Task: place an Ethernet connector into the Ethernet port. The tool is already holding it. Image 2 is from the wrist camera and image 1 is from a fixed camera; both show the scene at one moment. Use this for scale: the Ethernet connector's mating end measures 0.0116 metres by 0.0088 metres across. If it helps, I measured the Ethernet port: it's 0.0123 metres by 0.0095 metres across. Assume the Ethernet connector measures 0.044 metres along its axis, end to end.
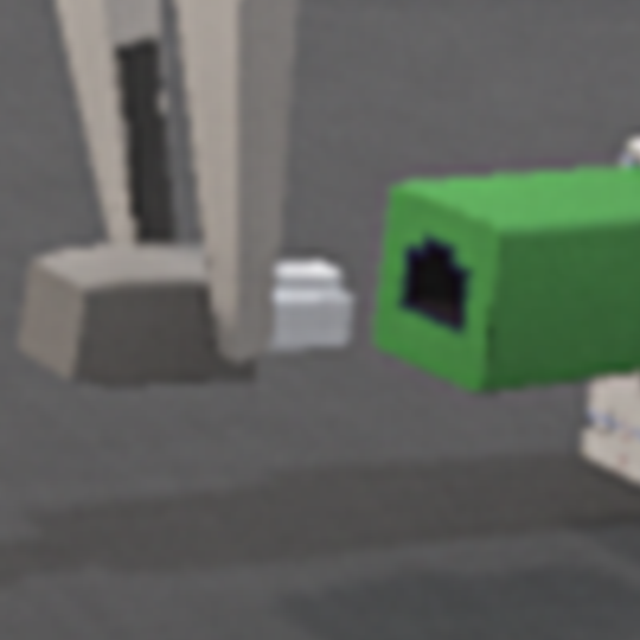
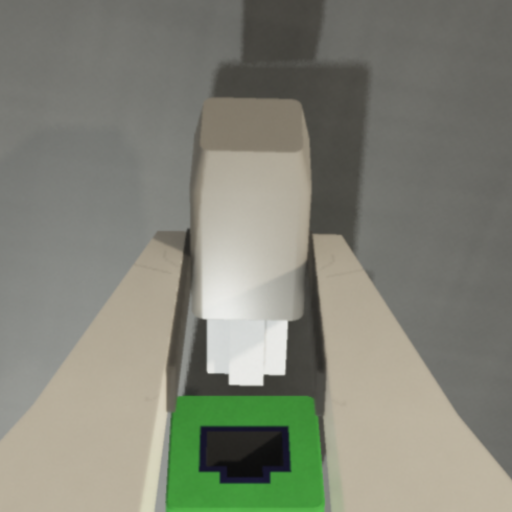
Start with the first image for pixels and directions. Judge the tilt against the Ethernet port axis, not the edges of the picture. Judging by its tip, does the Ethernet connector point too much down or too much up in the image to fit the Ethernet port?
down

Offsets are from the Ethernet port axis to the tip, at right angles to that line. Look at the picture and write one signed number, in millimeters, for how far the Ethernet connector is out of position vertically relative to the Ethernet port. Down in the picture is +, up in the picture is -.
+1.3 mm
